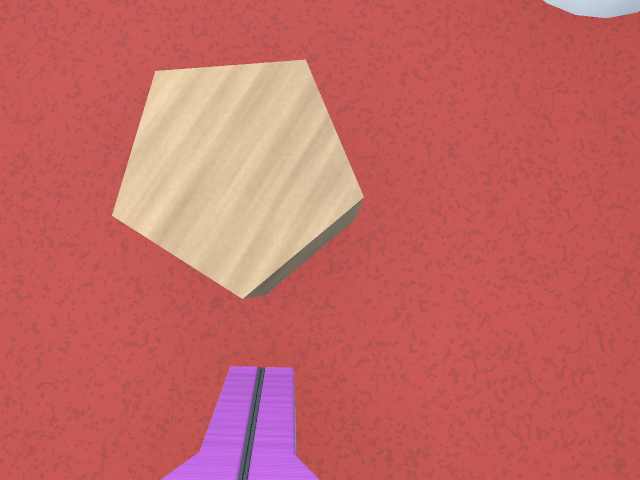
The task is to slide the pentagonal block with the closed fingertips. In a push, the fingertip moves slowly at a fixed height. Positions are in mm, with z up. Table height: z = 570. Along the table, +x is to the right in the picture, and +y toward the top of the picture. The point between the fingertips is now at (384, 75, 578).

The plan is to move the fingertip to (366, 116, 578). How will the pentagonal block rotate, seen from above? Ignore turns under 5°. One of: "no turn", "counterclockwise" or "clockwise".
clockwise

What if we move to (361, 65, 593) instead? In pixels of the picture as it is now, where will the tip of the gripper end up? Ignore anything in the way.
(151, 454)

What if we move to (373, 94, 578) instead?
(224, 317)

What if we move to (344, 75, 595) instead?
(71, 408)

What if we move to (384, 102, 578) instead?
(265, 285)

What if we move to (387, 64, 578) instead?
(276, 435)
